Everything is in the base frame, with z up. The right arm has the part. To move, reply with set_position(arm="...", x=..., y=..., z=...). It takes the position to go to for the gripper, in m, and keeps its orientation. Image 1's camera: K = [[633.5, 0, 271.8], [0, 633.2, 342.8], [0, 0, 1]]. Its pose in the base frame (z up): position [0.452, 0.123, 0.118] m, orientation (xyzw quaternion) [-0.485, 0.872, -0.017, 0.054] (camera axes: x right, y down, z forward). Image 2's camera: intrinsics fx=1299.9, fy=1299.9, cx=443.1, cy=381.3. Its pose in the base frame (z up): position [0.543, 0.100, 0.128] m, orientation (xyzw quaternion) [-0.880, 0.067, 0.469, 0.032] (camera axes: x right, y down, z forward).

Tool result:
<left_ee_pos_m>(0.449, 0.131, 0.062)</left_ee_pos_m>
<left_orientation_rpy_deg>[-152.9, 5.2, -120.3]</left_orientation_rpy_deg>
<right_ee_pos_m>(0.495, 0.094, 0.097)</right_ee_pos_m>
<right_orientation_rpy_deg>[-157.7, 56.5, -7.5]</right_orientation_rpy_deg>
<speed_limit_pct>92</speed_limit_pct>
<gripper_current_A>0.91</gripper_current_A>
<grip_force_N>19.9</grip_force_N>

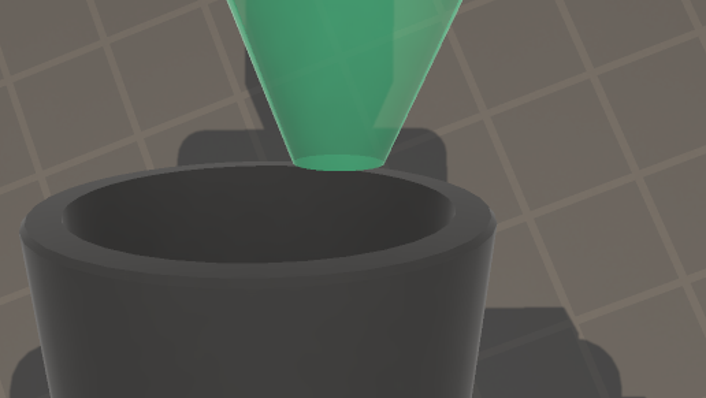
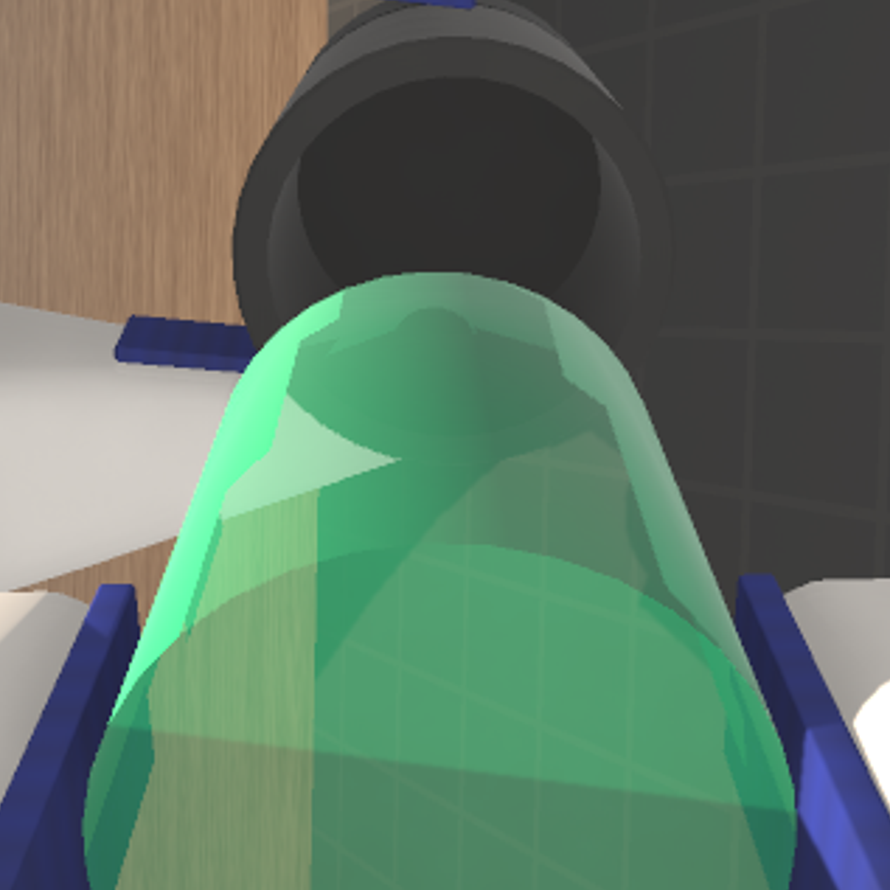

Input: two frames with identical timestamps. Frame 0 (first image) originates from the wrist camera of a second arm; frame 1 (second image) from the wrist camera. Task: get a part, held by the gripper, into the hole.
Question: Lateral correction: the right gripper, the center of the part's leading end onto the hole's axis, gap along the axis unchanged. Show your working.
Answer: Now at (0.495, 0.094, 0.097)
Move by (0.003, 0.005, 0.000)
x: 0.495 + 0.003 = 0.498
y: 0.094 + 0.005 = 0.099
z: 0.097 + 0.000 = 0.097
So: set_position(arm="right", x=0.498, y=0.099, z=0.097)

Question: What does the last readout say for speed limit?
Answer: 92%
